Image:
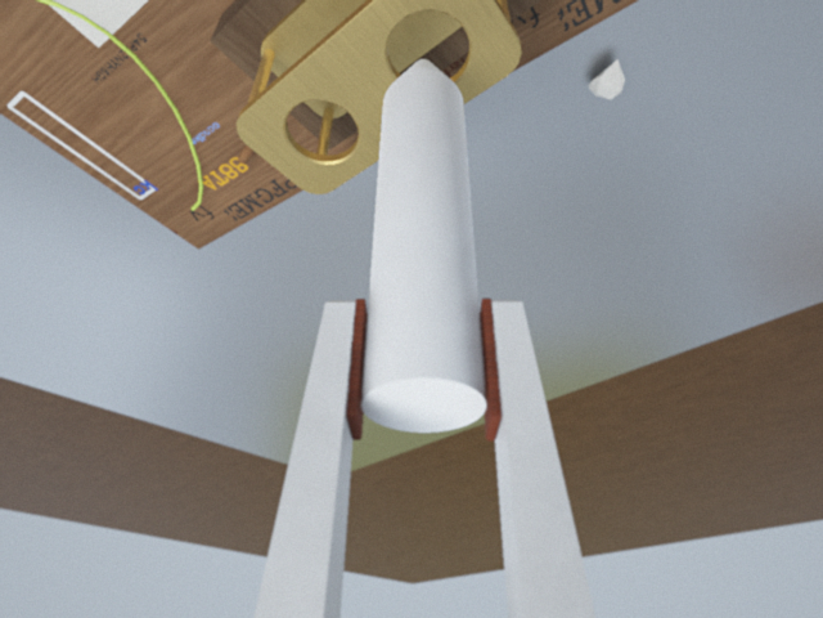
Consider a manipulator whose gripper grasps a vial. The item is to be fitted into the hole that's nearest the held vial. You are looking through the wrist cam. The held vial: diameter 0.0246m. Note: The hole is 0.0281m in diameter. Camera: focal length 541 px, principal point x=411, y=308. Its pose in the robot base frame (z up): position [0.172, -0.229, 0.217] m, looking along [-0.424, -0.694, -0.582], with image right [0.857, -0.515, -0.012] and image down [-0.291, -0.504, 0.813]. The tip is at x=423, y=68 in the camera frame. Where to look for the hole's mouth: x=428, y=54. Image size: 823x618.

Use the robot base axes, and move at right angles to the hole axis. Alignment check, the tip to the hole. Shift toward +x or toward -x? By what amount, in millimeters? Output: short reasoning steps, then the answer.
Move to the right ≈ 1.8 mm, along [0.87, -0.49, 0.00]
Move away from the viewer ≈ 0.0 mm, along [-0.49, -0.87, 0.00]
x: 1.8 × 0.87 + 0.0 × -0.49 = 1.6 mm
Answer: +x, 1.6 mm
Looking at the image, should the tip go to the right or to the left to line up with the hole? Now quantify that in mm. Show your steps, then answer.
Tip at x=423, y=68, hole at x=428, y=54
Gap along the axis ≈ 8.2 mm
Pushed straight in, it lands at x=423, y=54
Its miss has a component of 5.5 px to the left
Scale that way ≈ 2.97 px/mm
Offset = 5.5 / 2.97 = 1.9 mm
Answer: right, 1.9 mm
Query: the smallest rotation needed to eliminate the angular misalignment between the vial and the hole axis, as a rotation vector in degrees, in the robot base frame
[0, 0, 0]
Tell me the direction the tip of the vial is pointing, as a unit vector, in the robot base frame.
[0.00, 0.00, -1.00]
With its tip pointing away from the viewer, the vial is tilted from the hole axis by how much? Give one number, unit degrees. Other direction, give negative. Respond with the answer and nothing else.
0
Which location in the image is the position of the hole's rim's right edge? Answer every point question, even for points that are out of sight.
x=470, y=53
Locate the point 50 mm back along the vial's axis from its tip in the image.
x=423, y=169
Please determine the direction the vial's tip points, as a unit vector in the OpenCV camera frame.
[0.01, -0.81, 0.58]
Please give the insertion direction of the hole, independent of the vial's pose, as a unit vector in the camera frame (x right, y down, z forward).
[0.01, -0.81, 0.58]
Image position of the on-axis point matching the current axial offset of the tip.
x=428, y=68
